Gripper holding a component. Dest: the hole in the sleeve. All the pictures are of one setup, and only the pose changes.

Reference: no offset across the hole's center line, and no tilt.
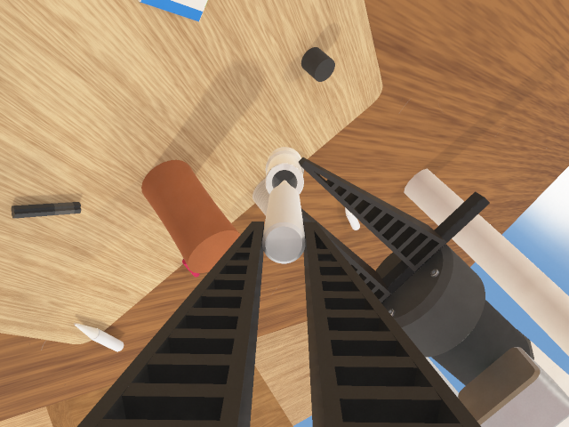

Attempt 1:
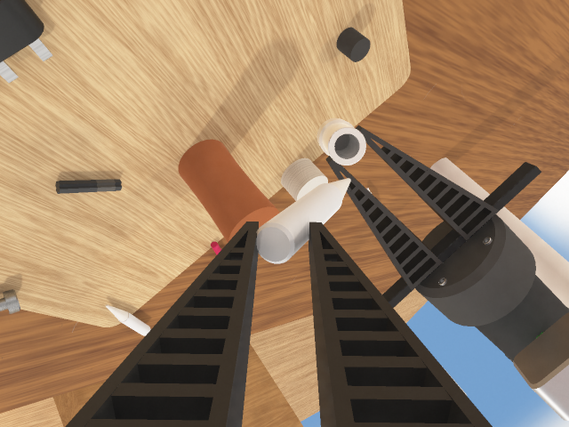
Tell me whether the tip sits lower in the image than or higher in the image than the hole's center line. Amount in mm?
lower, 15 mm
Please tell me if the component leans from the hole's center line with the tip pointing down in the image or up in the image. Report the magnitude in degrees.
up, 1°
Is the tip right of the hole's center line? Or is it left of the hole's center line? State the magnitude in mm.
0 mm
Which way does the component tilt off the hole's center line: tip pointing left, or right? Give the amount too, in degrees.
right, 21°
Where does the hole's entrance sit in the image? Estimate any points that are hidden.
(347, 146)
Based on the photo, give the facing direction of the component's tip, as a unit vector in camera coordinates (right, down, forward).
[0.36, -0.26, 0.90]

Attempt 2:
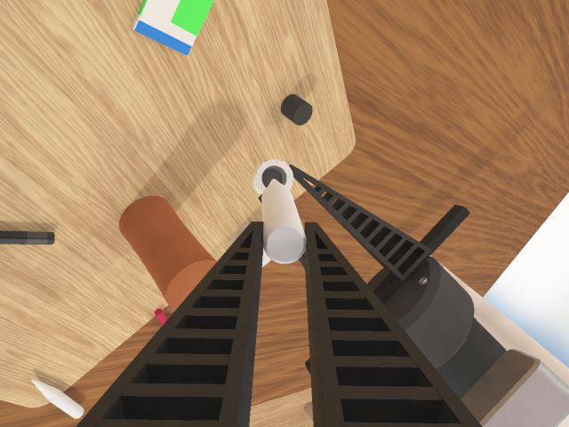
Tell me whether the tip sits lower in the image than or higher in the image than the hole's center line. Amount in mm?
lower, 1 mm
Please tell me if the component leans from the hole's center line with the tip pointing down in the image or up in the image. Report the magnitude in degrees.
up, 12°
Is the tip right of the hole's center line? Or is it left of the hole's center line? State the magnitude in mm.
0 mm
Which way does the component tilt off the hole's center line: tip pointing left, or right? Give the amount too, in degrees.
0°
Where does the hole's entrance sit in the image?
(274, 178)
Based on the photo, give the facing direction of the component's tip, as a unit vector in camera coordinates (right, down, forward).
[-0.06, -0.26, 0.96]

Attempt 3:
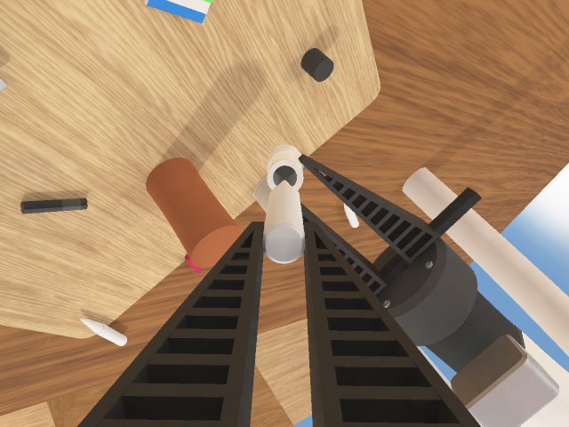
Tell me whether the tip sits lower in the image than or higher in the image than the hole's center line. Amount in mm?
0 mm
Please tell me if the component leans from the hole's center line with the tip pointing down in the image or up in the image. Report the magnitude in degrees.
0°
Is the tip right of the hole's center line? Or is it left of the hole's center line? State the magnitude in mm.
0 mm
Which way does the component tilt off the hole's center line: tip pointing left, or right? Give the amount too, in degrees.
0°
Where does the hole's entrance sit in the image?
(285, 177)
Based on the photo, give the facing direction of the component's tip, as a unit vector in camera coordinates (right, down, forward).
[0.00, -0.25, 0.97]

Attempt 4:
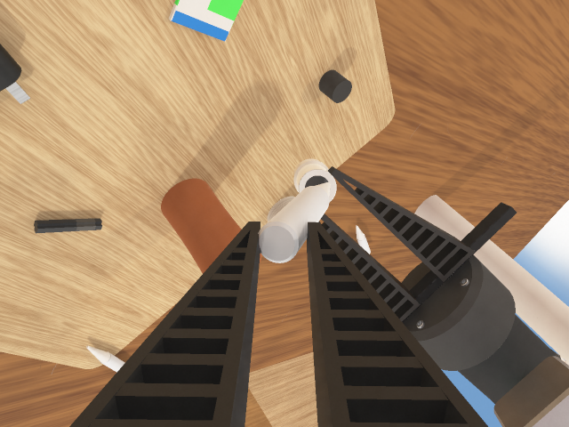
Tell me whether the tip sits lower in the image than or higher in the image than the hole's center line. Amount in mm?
higher, 2 mm
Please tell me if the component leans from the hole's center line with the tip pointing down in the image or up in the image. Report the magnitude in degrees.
up, 4°
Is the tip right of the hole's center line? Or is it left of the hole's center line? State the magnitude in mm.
right, 5 mm
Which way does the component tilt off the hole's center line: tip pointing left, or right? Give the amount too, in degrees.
right, 14°
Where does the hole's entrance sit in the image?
(317, 188)
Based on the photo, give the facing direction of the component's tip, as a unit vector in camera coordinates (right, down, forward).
[0.25, -0.24, 0.94]

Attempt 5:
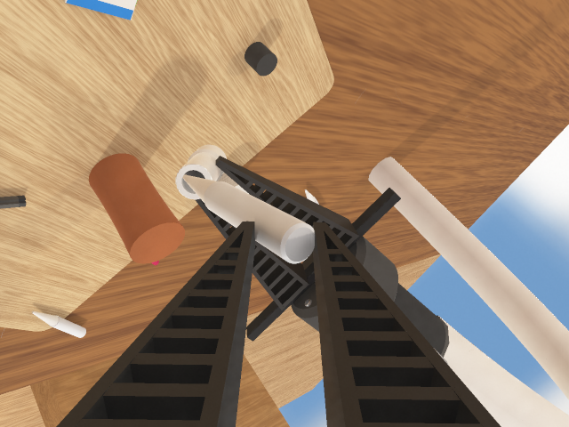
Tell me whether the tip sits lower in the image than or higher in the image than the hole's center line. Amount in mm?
higher, 8 mm
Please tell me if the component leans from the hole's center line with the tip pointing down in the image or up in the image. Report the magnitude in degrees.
up, 2°
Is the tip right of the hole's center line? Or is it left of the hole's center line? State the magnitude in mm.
right, 1 mm
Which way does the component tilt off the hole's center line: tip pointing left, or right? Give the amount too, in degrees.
left, 31°
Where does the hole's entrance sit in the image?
(193, 182)
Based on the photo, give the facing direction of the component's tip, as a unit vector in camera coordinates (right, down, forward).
[-0.53, -0.27, 0.80]

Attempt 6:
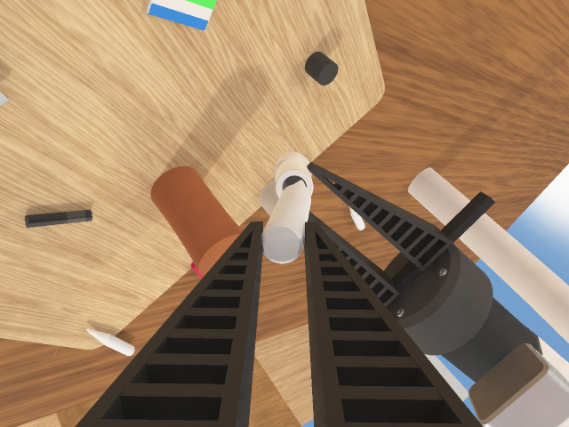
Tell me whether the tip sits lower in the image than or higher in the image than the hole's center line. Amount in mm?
higher, 4 mm
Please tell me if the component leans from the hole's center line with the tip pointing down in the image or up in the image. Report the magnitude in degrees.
0°
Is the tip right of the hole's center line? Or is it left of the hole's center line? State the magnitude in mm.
right, 3 mm
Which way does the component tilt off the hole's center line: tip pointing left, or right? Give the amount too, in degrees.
right, 5°
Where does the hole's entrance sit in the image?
(294, 187)
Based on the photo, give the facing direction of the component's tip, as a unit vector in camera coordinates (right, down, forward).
[0.10, -0.25, 0.96]

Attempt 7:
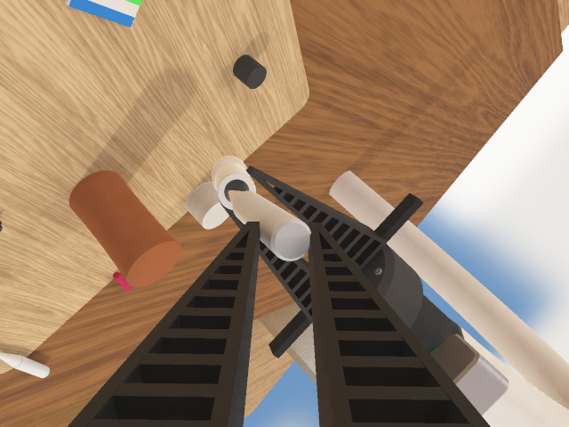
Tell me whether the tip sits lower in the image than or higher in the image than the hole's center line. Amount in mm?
0 mm
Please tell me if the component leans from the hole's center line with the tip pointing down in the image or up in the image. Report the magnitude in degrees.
down, 3°
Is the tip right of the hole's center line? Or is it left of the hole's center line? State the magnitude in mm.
left, 3 mm
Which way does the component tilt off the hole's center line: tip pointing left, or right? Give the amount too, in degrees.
left, 7°
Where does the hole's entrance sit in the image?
(236, 191)
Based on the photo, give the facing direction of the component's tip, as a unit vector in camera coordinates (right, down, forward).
[-0.30, -0.19, 0.93]
